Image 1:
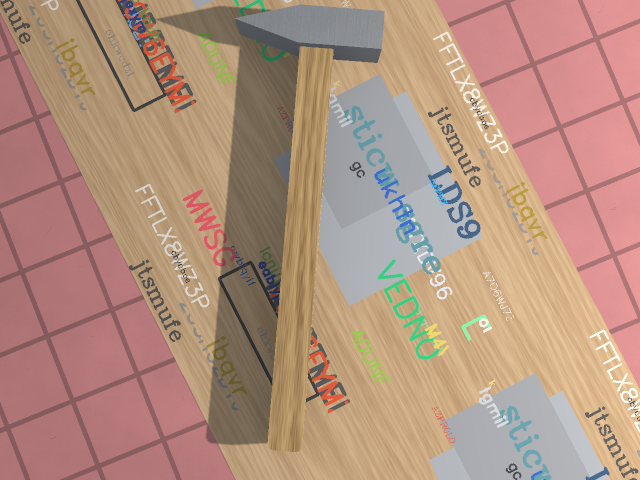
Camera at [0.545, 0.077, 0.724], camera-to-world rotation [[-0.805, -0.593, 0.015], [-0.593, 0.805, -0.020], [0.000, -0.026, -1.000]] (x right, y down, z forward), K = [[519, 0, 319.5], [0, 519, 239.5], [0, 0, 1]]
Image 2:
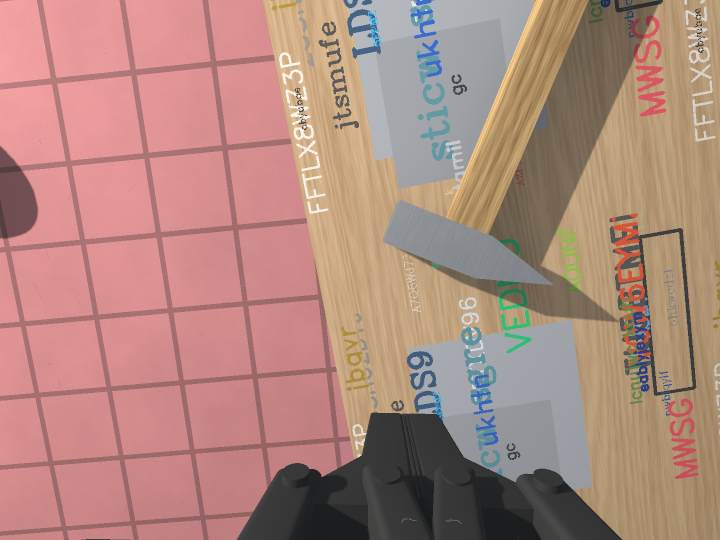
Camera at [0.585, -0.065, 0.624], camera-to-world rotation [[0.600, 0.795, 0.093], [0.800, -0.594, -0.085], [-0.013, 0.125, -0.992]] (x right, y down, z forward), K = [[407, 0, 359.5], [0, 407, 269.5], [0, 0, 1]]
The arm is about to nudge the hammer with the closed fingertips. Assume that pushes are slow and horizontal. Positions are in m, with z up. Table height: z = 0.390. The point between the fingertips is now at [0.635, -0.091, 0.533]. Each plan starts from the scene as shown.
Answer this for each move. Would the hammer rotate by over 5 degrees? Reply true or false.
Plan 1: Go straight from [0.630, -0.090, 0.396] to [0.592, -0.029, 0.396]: true
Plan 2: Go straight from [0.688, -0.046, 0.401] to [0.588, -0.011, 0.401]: false
